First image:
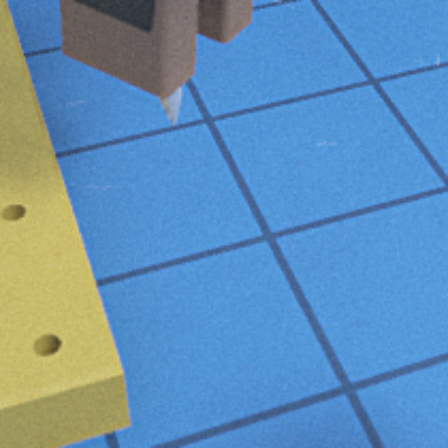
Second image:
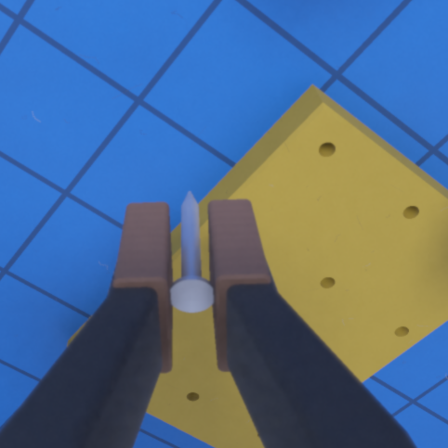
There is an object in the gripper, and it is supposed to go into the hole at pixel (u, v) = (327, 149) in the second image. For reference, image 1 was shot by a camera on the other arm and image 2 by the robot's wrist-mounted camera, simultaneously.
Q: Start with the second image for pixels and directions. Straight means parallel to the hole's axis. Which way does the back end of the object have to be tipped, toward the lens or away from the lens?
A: Toward the lens
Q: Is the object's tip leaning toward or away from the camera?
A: It's leaning toward the camera.
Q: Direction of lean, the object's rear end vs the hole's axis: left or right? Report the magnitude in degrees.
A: 1 degree left
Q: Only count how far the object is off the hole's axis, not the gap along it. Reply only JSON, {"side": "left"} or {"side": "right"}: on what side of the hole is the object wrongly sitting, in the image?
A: {"side": "left"}
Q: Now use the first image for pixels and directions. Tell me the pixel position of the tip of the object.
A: (174, 124)
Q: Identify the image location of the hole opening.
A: (47, 345)
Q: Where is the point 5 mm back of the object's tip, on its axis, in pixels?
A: (170, 100)
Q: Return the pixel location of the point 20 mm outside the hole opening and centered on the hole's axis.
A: (30, 253)
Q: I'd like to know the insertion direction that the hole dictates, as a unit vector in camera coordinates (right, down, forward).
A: [-0.01, 0.83, 0.56]
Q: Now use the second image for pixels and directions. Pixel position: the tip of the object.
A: (189, 191)
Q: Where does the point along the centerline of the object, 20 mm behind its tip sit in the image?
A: (190, 248)
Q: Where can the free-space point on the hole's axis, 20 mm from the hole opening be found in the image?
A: (346, 189)
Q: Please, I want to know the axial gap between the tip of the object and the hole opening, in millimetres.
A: 18.9
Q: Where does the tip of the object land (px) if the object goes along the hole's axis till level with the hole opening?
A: (188, 154)
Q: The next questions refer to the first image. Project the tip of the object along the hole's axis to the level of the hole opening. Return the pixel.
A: (180, 206)
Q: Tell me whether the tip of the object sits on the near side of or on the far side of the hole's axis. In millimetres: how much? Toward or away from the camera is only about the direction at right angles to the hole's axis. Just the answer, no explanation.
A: 27.6 mm to the far side
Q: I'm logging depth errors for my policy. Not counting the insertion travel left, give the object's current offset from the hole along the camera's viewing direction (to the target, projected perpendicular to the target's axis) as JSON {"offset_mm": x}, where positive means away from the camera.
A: {"offset_mm": 27.6}
